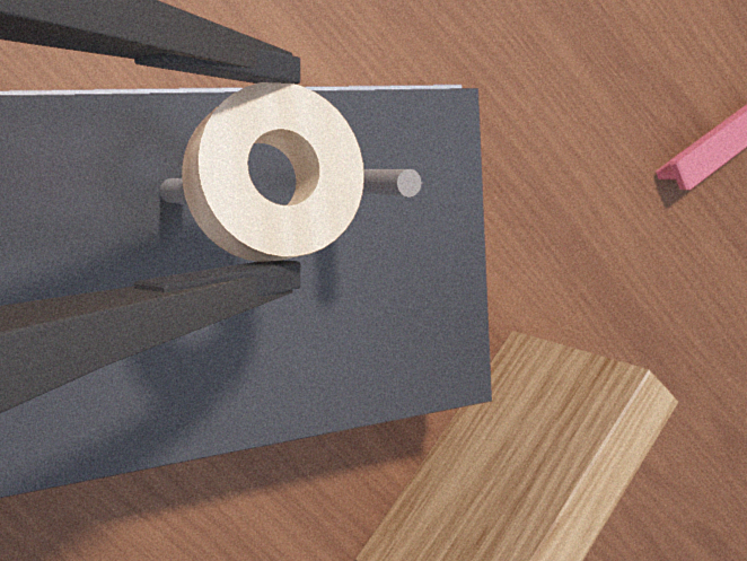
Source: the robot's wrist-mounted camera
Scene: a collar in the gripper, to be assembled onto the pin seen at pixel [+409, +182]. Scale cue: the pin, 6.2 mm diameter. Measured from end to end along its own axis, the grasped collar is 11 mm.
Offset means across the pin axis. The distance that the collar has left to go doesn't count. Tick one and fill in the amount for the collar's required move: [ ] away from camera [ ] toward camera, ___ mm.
Away from camera, 36 mm
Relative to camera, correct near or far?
Far
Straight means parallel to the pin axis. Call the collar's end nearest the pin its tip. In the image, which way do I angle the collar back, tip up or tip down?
Tip up
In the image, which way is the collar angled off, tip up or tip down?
Tip down
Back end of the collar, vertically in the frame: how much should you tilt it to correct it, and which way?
11.6°, down
